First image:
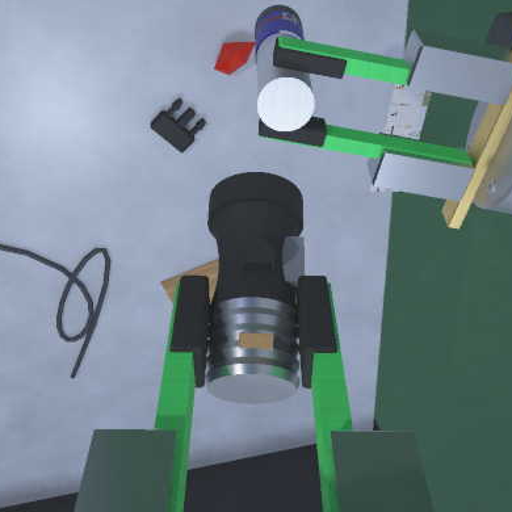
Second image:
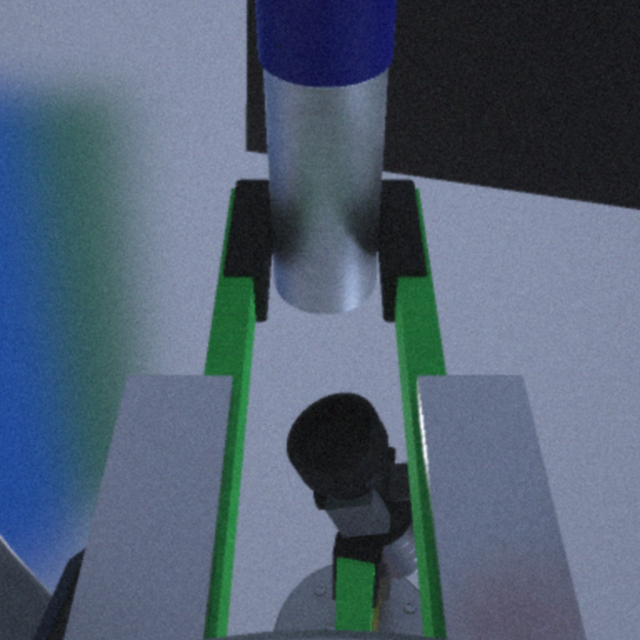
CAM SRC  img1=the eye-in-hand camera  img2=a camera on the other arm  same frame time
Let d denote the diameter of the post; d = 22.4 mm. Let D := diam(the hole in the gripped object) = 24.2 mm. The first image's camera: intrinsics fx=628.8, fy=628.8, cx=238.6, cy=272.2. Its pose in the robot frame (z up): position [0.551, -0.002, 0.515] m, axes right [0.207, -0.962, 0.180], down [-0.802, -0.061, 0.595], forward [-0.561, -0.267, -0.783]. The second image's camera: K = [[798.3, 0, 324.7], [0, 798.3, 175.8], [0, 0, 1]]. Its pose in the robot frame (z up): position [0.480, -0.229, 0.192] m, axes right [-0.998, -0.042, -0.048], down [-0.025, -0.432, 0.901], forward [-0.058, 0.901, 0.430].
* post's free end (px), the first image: x=285, y=105
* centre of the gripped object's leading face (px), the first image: x=256, y=200
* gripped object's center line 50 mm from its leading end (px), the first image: x=252, y=355
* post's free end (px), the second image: x=325, y=276
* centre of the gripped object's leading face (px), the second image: x=331, y=432
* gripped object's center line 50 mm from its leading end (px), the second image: x=389, y=528
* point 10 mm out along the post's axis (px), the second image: x=324, y=309
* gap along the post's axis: 72.1 mm
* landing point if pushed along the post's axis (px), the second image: x=333, y=241
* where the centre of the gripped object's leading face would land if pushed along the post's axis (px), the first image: x=255, y=104
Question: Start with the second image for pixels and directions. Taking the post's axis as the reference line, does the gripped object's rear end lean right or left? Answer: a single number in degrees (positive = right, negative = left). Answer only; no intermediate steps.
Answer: 22.1
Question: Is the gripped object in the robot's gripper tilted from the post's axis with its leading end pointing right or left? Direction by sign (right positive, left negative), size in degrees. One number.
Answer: -22.1
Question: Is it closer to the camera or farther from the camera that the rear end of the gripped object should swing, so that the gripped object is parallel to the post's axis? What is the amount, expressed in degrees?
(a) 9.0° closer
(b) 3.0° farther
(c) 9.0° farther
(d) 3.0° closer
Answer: b
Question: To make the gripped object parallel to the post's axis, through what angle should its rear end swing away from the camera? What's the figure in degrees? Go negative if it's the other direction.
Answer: 3.0
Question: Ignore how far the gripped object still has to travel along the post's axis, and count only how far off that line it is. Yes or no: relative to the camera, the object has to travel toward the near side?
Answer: Yes
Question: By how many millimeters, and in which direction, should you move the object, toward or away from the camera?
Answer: 11.7 mm toward the camera
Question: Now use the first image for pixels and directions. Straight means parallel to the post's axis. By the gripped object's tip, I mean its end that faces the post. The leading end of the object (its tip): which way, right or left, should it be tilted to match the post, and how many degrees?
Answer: Left, 2.6°
